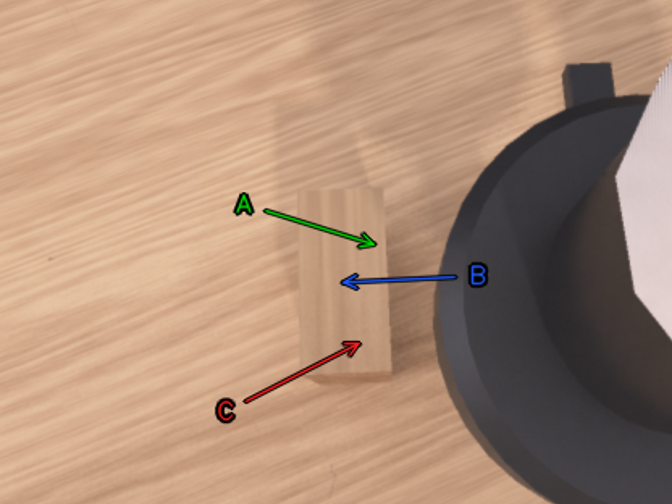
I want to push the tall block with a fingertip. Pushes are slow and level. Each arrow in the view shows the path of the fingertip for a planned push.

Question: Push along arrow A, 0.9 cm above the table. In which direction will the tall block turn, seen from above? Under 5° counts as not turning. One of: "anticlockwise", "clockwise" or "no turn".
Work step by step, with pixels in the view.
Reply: The push goes from (265, 210) to (373, 244).
In the view, it goes mostly right.
The center of mass is at (349, 295). Projected to the push's height, it's at (352, 305).
The push's line passes above the center of mass.
Pushing right, above the center of mass, turns it clockwise.
Answer: clockwise
